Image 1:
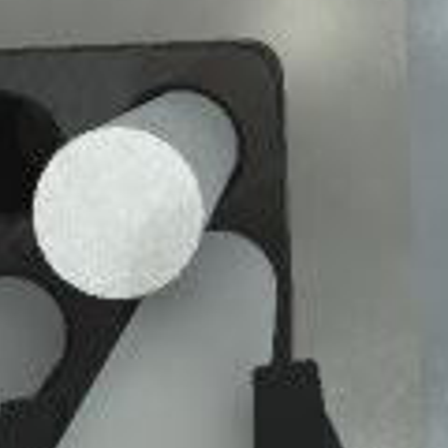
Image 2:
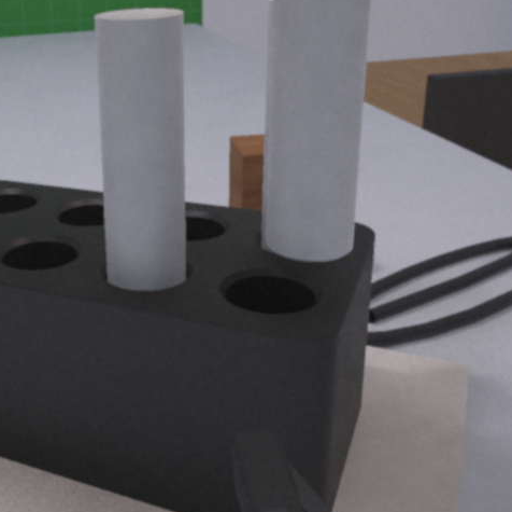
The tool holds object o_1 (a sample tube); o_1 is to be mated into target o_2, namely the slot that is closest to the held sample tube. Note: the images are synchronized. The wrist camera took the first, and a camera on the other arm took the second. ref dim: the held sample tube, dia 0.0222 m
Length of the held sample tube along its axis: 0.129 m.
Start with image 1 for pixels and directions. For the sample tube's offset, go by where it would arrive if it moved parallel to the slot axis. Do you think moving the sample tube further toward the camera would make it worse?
Yes

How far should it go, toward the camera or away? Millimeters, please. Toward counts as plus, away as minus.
-12.3 mm
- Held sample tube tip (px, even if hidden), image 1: (216, 289)
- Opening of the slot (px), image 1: (185, 333)
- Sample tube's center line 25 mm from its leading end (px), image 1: (205, 326)
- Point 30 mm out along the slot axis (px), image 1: (166, 383)
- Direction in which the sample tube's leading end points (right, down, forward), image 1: [0.05, 0.02, 1.00]
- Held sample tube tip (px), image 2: (308, 246)
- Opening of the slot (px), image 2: (269, 289)
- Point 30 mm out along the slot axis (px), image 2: (273, 181)
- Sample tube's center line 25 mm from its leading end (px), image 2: (312, 155)
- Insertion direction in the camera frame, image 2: [0.06, 0.94, 0.34]
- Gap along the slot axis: 9.4 mm
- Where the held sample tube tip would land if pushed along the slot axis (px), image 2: (306, 277)
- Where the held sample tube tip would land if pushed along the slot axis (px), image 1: (220, 278)
